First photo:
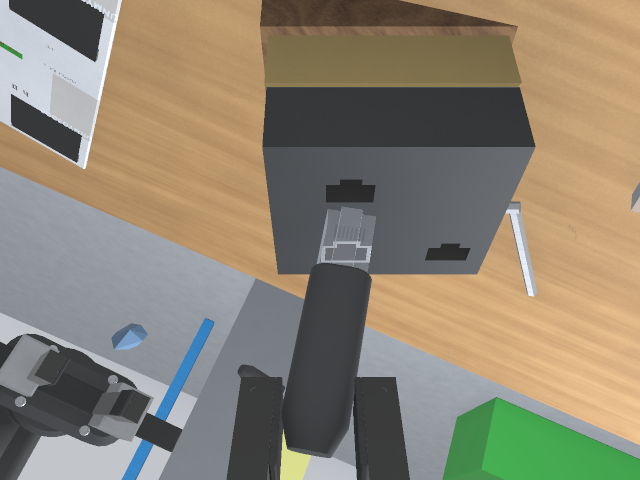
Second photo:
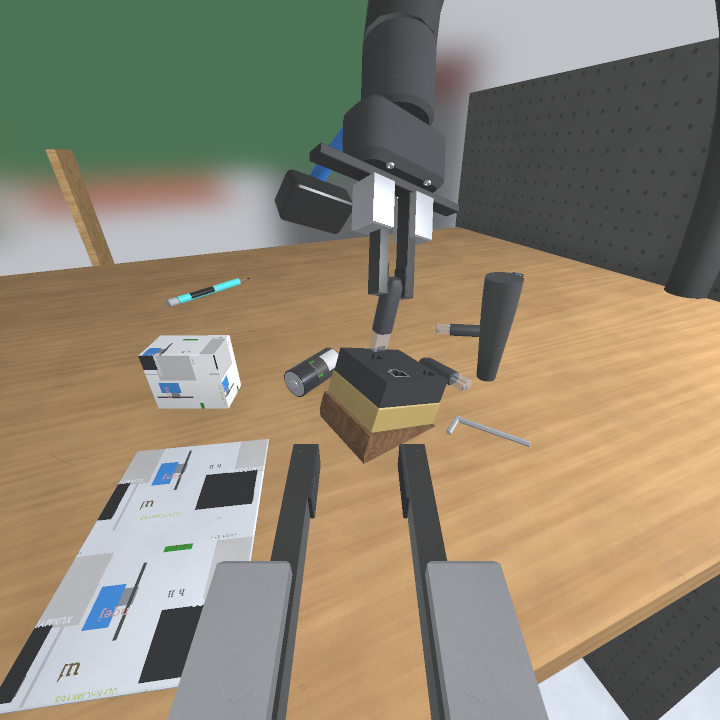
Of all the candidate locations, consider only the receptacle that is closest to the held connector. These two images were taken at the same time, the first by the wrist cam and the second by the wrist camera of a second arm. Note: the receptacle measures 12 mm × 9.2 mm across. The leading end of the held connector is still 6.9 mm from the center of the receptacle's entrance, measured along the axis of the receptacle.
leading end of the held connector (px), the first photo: (351,218)
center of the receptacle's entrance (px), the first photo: (350,193)
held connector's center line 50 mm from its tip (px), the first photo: (313,430)
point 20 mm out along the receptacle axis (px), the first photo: (352,263)
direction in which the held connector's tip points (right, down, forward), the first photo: [0.18, -0.88, 0.44]
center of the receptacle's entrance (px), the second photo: (374,356)
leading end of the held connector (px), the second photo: (377,348)
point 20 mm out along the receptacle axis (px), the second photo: (381,332)
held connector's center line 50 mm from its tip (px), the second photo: (392,284)
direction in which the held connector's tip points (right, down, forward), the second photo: [-0.17, 0.85, 0.50]
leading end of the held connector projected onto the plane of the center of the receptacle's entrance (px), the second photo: (375,357)
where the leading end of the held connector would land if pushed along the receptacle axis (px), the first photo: (350,195)

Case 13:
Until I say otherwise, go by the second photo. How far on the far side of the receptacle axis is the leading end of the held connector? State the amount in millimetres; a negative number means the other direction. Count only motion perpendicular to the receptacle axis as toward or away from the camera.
-0.5

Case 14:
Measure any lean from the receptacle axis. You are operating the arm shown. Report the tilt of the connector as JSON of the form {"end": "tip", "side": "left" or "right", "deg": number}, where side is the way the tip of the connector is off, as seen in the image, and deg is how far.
{"end": "tip", "side": "right", "deg": 4}

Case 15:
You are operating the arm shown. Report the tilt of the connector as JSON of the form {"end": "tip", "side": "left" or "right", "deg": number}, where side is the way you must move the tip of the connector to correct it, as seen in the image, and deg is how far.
{"end": "tip", "side": "left", "deg": 4}

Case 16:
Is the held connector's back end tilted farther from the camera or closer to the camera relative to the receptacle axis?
closer

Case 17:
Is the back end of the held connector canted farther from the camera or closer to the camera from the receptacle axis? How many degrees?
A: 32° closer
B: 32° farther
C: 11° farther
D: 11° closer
D

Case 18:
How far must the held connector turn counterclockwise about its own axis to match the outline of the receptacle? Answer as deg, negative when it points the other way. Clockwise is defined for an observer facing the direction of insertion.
0

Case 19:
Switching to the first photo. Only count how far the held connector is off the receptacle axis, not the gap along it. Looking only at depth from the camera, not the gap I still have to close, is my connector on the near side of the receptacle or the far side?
It's on the far side.

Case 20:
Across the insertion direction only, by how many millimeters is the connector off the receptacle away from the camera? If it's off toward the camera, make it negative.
+0.8 mm
